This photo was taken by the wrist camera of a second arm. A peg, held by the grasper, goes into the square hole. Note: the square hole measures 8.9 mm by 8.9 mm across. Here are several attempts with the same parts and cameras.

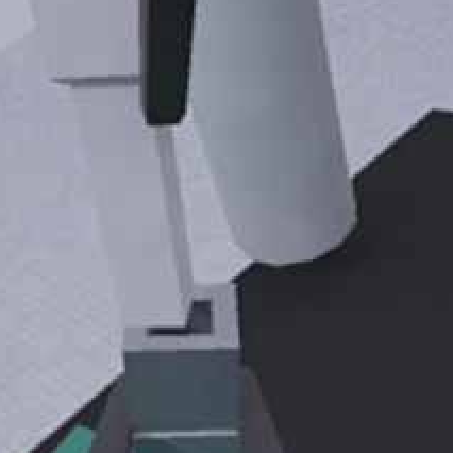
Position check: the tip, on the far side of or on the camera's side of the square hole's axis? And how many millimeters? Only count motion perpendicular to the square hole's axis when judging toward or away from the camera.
camera's side, 5.4 mm
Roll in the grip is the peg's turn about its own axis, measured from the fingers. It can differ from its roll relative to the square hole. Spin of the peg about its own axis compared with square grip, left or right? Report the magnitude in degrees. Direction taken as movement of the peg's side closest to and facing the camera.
left, 24 degrees
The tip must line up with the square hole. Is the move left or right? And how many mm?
right, 2.9 mm
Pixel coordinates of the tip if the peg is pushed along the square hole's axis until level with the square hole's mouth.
(161, 339)
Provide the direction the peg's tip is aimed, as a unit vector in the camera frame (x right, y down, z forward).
[0.09, 0.75, 0.66]
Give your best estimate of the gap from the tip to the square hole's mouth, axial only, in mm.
5.1 mm

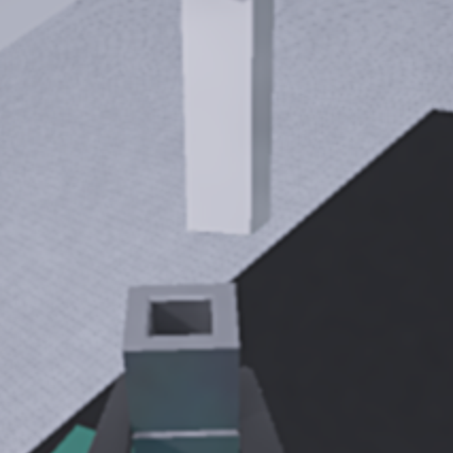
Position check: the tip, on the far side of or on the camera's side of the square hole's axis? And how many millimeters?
camera's side, 2.7 mm
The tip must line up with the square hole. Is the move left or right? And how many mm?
left, 7.0 mm
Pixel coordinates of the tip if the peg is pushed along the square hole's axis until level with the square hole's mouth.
(230, 324)
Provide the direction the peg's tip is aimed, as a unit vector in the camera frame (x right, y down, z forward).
[0.01, 0.91, 0.42]
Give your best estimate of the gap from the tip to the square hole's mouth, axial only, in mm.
15.4 mm
